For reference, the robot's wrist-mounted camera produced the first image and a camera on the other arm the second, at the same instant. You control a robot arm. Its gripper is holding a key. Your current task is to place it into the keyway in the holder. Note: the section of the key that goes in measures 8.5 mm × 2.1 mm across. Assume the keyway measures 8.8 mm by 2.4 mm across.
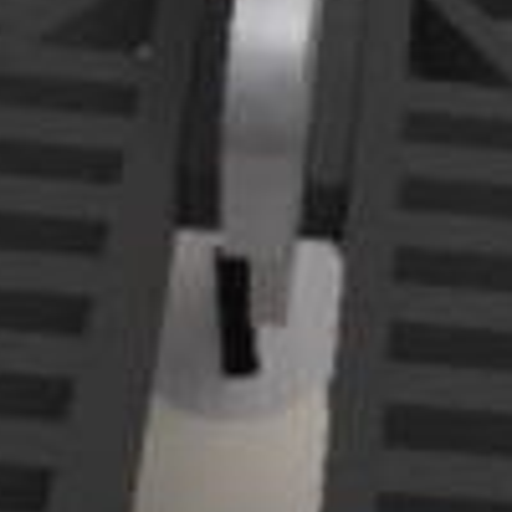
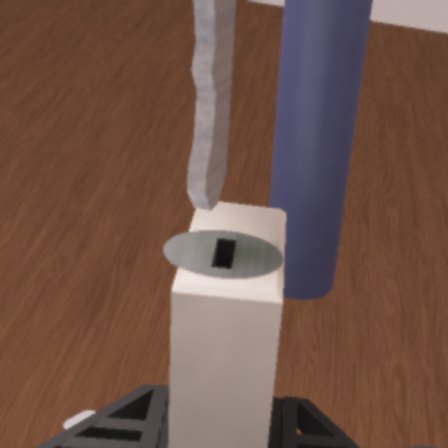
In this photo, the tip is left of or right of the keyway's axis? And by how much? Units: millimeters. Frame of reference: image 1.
Right, 2 mm
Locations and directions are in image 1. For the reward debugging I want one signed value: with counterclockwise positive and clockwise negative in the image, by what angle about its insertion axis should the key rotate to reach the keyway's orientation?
12°
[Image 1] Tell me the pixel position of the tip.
(277, 275)
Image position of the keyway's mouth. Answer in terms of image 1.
(236, 310)
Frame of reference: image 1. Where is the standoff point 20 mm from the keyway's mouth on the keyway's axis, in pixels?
(235, 188)
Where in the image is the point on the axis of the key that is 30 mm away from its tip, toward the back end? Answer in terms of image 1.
(284, 63)
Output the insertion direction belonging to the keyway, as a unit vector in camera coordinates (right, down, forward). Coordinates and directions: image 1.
[-0.13, 0.45, 0.88]
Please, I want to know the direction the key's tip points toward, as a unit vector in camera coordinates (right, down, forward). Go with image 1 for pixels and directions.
[-0.13, 0.45, 0.88]
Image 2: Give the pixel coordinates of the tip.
(206, 205)
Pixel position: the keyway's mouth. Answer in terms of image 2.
(224, 253)
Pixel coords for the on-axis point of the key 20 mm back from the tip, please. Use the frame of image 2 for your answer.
(214, 21)
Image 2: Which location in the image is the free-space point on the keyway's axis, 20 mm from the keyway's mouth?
(234, 82)
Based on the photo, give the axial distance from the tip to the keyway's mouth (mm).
6 mm
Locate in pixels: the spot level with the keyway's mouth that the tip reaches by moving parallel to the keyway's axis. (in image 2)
(204, 251)
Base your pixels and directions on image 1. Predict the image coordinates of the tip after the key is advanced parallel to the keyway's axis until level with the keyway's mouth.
(275, 307)
